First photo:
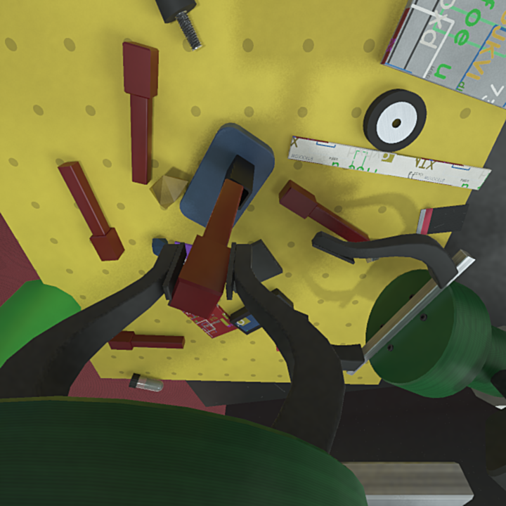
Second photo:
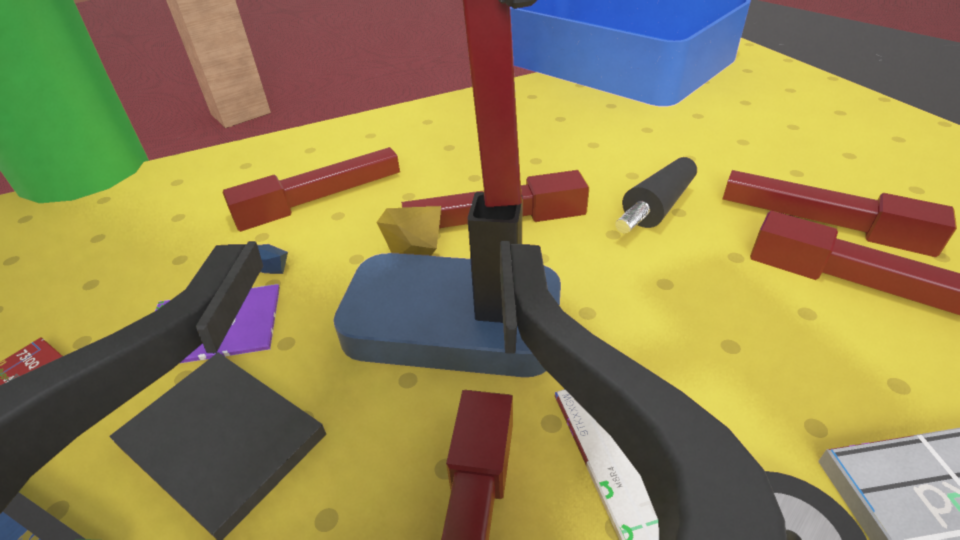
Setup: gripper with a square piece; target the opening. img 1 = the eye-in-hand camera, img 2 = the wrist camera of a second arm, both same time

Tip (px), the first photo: (231, 190)
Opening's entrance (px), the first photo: (235, 194)
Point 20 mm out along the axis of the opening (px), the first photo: (232, 209)
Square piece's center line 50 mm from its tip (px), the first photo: (216, 235)
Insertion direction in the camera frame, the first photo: [0.02, -0.60, 0.80]
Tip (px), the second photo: (503, 195)
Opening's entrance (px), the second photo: (495, 206)
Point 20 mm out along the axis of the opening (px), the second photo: (493, 154)
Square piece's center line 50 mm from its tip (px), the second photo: (490, 44)
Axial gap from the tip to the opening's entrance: 2 mm
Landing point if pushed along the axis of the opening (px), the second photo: (503, 200)
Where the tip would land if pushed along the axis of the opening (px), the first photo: (231, 189)

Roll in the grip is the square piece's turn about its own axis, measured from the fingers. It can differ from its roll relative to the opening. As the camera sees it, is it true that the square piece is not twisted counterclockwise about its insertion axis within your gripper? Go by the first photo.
Yes

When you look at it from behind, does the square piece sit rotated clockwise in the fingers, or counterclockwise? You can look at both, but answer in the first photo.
clockwise

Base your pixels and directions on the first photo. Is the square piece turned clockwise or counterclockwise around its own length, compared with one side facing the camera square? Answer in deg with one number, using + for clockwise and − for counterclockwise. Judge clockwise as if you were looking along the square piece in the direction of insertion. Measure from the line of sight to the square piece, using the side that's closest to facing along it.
5

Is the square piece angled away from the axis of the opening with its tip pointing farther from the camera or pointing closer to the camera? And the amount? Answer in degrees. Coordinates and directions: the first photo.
Closer, 3°

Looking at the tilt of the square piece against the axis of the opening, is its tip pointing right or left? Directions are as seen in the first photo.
Right

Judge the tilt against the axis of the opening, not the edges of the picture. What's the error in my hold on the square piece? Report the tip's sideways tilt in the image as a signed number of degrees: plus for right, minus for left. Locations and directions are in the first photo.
2°

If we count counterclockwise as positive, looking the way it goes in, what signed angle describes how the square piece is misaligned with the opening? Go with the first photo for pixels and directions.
8°

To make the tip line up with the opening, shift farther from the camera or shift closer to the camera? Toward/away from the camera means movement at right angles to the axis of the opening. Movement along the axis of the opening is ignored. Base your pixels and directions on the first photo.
Farther

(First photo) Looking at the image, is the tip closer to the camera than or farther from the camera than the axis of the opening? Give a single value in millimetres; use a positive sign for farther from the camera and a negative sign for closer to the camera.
-3

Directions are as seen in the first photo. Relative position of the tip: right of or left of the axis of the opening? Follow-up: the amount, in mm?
Left, 3 mm

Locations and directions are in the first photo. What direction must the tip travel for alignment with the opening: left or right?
Right
